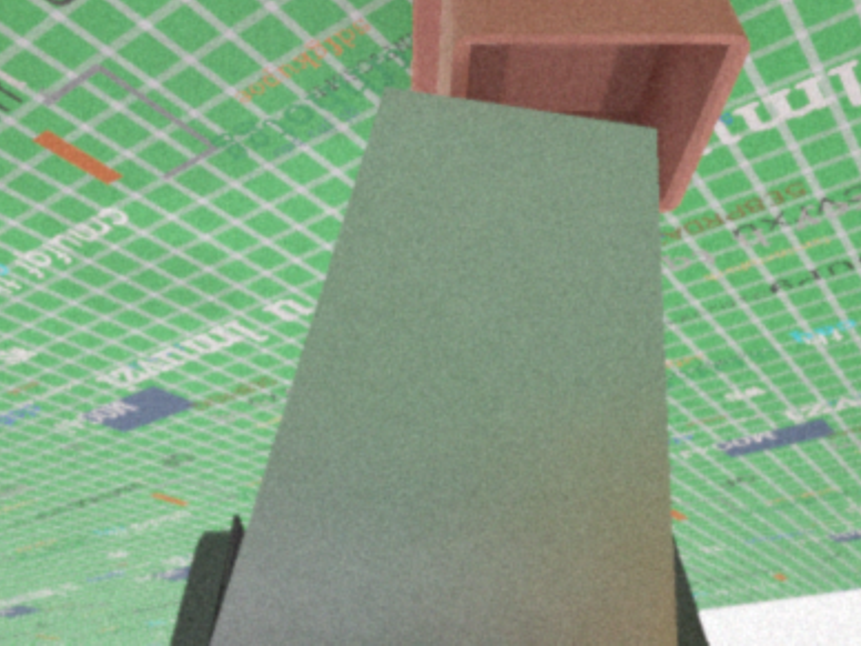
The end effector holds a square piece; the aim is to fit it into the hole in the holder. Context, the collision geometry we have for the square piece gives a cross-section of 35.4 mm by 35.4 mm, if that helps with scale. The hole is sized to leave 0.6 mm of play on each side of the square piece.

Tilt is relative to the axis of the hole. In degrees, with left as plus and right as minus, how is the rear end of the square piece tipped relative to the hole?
+11°

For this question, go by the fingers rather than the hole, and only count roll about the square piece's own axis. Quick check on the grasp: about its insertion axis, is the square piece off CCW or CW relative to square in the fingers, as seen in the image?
CW

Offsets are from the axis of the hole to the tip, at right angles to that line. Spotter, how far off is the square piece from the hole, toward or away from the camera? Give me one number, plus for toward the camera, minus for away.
+3.0 mm

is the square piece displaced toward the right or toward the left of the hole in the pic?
toward the left
